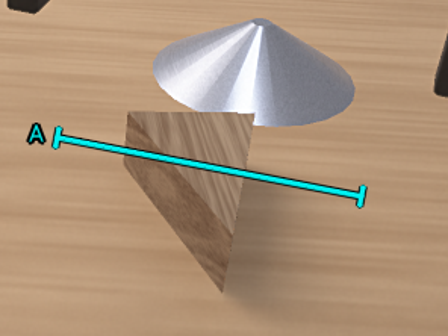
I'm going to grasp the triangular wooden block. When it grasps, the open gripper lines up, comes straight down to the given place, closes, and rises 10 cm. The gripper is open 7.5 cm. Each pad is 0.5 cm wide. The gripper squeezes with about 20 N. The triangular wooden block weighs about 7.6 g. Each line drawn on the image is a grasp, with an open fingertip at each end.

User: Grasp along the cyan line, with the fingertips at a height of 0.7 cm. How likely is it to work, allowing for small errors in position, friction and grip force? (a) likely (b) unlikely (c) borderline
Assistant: a
